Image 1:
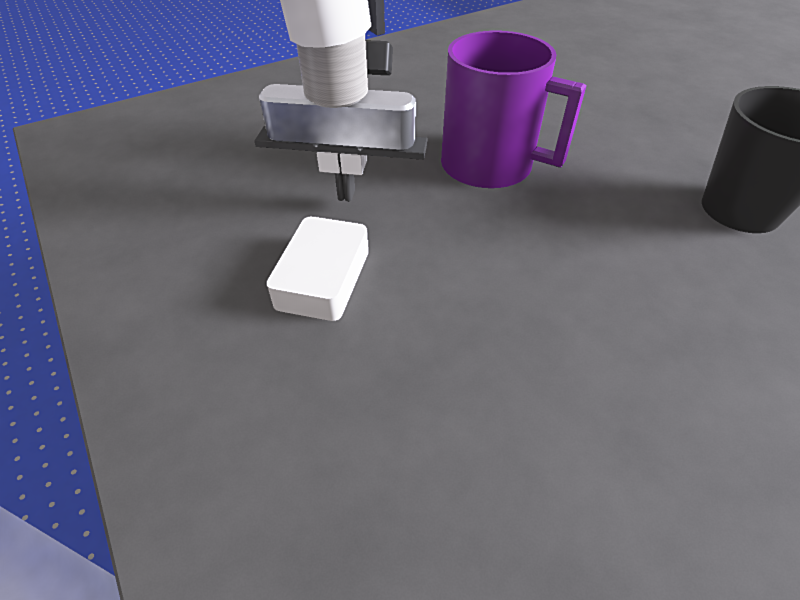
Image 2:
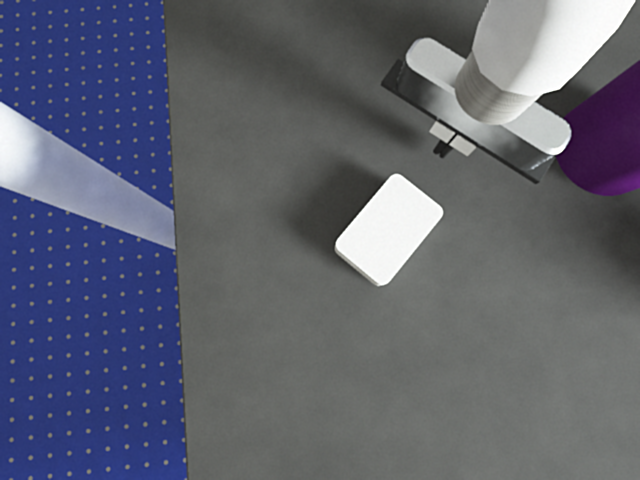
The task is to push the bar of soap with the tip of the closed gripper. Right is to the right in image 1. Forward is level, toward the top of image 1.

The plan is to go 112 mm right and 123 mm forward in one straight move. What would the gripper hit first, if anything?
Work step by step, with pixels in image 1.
Path of the gripper's tip: (346, 195) to (467, 120)
Height above the table: 11 mm to 11 mm
After 48 mm, the body of the gripper hits the mug at (465, 114).
Answer: The mug
